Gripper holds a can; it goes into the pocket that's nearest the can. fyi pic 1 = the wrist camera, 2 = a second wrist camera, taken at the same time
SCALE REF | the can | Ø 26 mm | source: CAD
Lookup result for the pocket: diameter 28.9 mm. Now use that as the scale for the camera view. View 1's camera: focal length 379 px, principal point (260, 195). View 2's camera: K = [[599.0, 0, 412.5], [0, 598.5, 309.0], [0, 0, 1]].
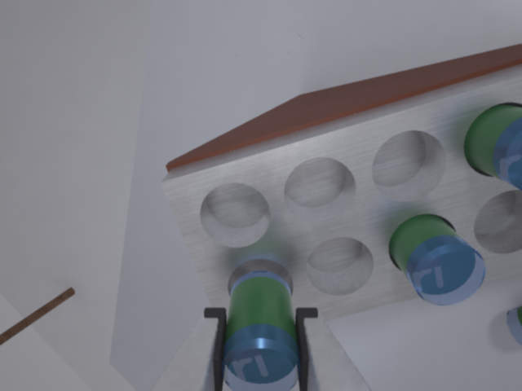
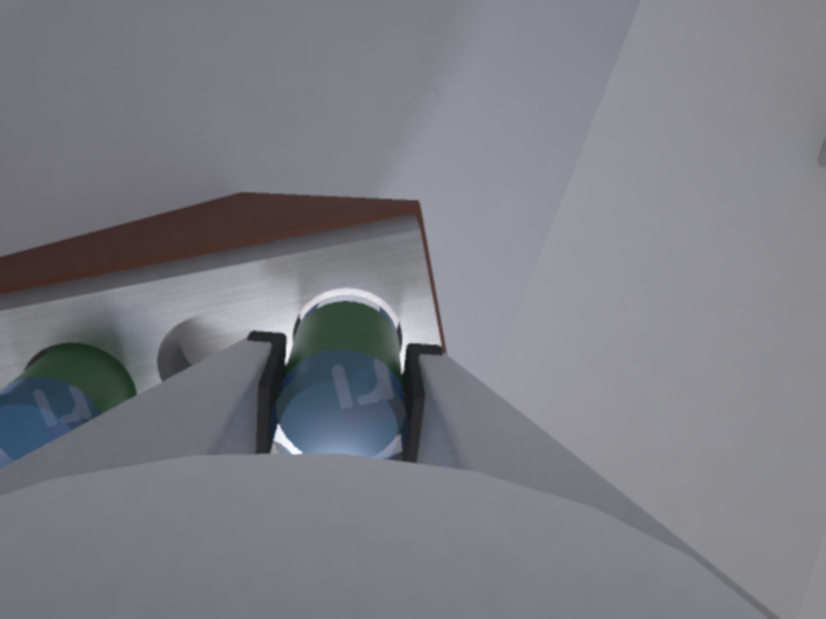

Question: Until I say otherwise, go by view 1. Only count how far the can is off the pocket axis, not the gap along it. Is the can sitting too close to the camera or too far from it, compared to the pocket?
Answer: Too far
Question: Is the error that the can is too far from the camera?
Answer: Yes
